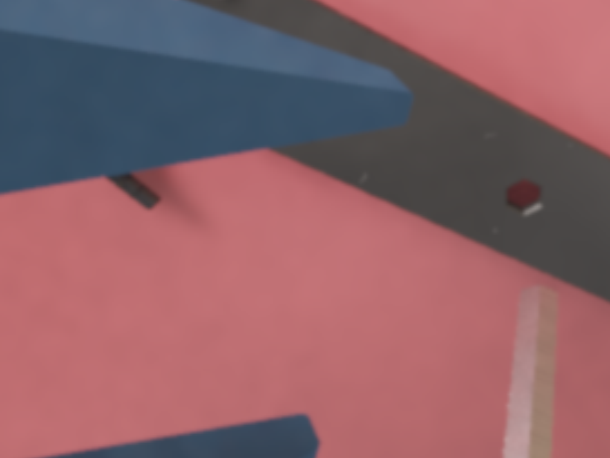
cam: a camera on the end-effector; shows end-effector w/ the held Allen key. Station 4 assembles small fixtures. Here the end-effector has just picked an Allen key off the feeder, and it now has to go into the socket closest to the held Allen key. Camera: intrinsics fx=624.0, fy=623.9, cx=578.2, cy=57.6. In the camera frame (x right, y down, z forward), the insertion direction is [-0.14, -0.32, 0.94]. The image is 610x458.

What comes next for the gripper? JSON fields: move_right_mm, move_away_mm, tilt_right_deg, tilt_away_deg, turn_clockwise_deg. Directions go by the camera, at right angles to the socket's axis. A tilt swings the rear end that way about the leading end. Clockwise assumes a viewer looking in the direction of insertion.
{"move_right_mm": -0.6, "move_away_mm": -2.2, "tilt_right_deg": 9, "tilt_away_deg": -15, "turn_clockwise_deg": -3}
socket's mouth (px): (524, 197)
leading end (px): (538, 295)
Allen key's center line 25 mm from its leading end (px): (528, 441)
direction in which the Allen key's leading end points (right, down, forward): [0.01, -0.56, 0.83]
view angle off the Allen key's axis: 55°
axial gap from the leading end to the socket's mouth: 30.8 mm
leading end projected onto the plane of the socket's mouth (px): (527, 205)
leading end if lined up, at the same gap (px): (534, 286)
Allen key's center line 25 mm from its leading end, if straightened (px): (552, 411)
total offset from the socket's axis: 2.3 mm
